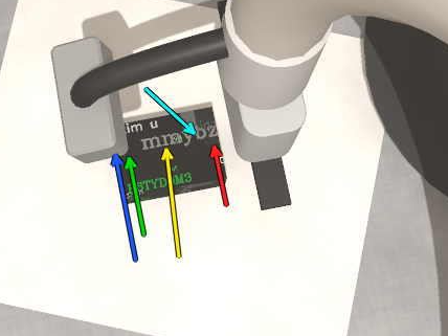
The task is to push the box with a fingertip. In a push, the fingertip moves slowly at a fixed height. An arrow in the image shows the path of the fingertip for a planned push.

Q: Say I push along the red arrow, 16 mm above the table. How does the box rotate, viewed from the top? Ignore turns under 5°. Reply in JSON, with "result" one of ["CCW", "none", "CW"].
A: {"result": "CCW"}
